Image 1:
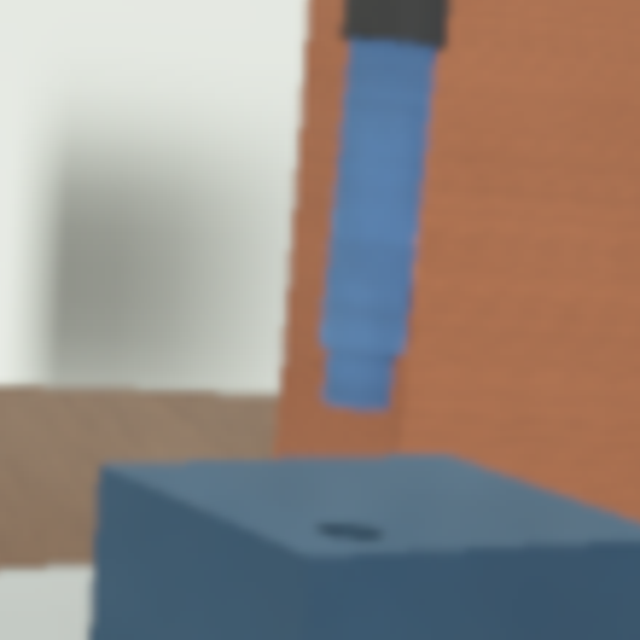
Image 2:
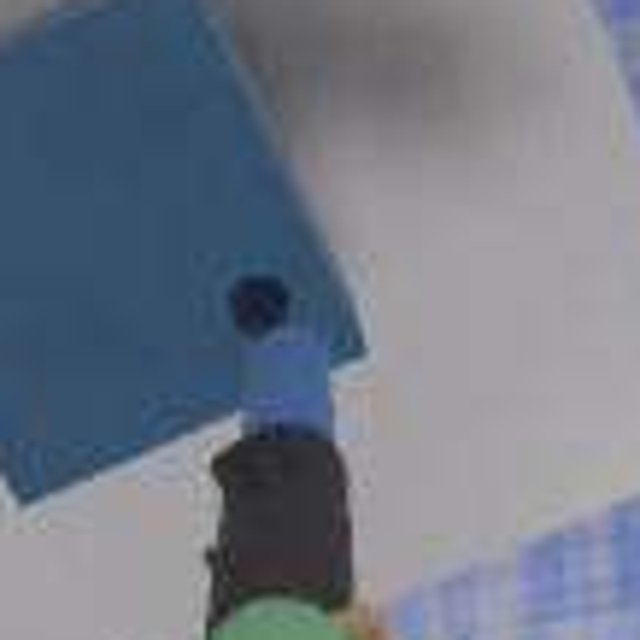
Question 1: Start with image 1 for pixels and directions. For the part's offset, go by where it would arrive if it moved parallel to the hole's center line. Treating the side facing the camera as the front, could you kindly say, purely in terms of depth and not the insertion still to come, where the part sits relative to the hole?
In front of it
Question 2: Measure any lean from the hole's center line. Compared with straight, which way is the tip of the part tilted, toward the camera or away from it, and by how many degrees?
Toward the camera, 3°
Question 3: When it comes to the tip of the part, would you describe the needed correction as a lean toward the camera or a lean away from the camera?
Away
